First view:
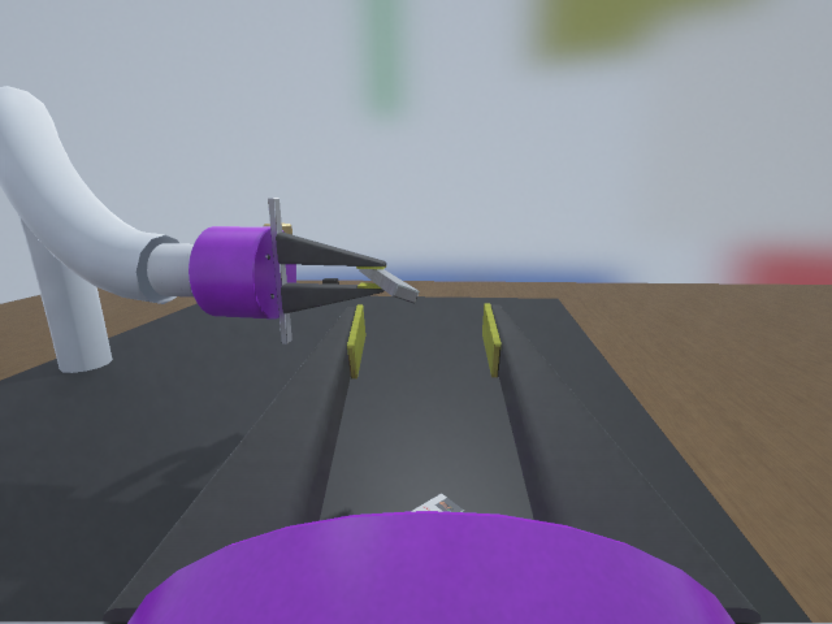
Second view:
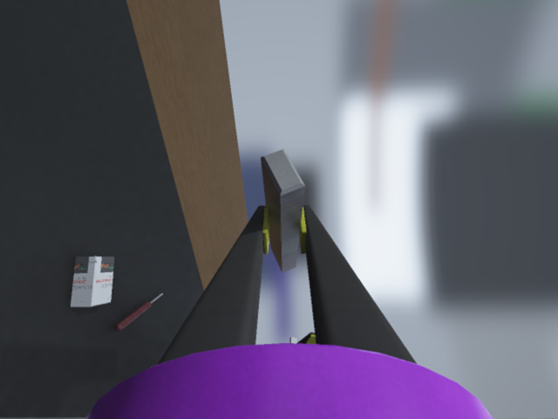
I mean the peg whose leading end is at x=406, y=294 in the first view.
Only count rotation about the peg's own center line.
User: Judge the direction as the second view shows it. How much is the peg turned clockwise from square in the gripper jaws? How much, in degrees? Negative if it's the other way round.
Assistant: -24
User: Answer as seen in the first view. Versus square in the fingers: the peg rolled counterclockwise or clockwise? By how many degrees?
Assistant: clockwise, 24 deg
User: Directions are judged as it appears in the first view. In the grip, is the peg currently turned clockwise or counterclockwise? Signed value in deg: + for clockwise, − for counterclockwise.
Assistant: 24
